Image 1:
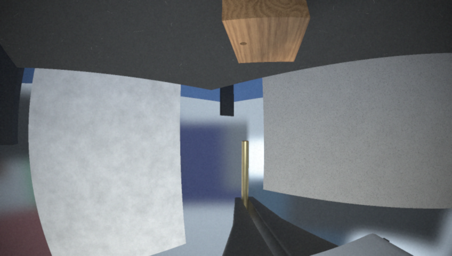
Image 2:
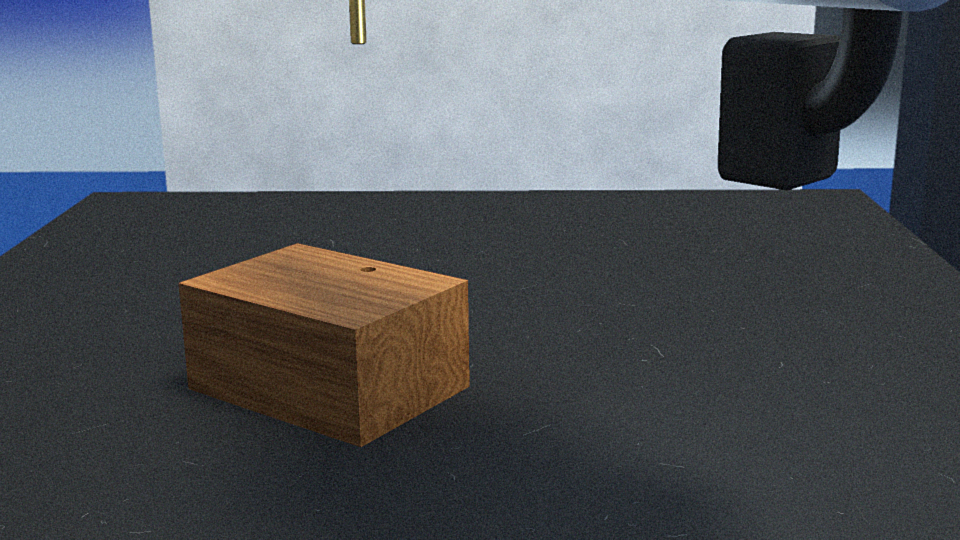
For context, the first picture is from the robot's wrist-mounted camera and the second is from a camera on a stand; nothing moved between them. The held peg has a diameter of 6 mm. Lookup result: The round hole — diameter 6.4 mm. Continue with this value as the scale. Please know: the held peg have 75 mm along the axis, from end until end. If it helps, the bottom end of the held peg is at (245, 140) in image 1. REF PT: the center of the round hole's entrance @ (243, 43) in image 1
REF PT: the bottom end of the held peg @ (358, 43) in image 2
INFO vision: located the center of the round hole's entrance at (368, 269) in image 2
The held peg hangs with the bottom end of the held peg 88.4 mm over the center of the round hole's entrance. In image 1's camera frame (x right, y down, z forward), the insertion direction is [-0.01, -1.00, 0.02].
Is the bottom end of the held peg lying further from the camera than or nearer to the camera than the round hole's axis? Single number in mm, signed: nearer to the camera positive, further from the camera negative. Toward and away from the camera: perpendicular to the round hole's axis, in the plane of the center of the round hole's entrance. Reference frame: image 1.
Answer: 0.0
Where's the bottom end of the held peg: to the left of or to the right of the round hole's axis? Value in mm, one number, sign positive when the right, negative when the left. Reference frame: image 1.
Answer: -0.1
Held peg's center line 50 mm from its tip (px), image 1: (244, 197)
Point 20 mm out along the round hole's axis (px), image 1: (244, 63)
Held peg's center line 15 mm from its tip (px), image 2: (357, 2)
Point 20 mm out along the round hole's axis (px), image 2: (366, 220)
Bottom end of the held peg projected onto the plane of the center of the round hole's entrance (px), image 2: (368, 269)
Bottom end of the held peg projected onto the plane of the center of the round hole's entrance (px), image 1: (243, 43)
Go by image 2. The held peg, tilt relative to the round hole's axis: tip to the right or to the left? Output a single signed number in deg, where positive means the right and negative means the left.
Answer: 0
